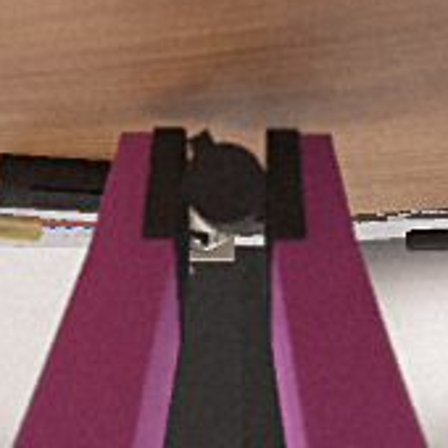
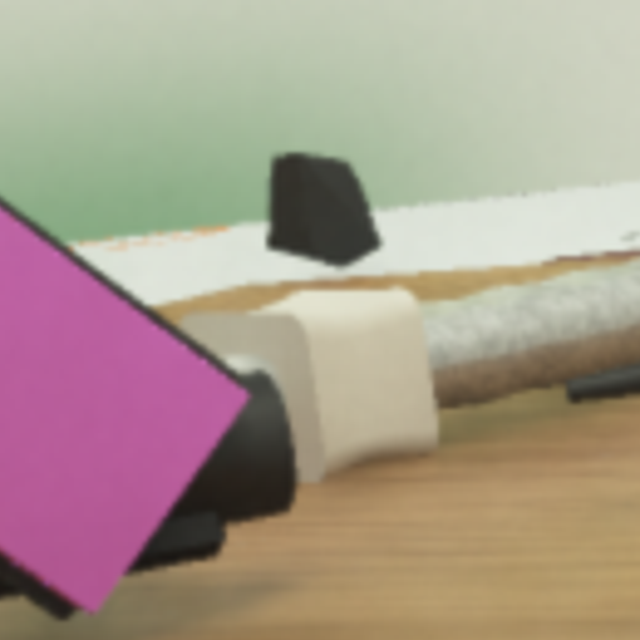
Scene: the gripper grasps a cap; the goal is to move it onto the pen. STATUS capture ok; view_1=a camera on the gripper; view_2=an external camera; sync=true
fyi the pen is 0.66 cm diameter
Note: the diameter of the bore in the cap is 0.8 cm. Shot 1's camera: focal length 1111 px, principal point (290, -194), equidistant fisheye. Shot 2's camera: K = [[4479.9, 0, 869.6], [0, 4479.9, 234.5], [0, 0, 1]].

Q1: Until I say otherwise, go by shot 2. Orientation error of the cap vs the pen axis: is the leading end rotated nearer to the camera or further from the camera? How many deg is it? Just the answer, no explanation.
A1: further, 5 degrees
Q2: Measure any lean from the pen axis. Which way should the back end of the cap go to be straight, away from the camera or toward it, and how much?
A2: Away from the camera, 5 degrees.
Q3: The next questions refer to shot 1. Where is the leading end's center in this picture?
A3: (228, 199)
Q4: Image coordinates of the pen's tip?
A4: (218, 208)
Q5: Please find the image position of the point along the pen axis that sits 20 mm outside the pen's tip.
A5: (225, 200)
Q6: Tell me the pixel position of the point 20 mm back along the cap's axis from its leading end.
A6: (226, 189)
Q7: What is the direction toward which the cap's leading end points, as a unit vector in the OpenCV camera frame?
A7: [-0.03, 0.42, 0.91]
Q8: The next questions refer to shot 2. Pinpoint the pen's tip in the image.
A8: (568, 391)
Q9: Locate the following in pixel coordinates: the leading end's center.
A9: (275, 441)
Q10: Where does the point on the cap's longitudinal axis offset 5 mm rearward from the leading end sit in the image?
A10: (214, 452)
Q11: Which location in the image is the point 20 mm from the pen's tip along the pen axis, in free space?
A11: (326, 433)
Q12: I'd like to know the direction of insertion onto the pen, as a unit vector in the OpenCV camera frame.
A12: [0.94, -0.16, 0.29]
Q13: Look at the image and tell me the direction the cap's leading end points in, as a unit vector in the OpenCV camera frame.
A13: [0.91, -0.16, 0.38]
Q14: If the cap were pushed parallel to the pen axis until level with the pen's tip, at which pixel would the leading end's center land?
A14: (567, 390)
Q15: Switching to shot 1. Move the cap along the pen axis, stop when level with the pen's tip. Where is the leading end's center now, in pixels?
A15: (219, 209)
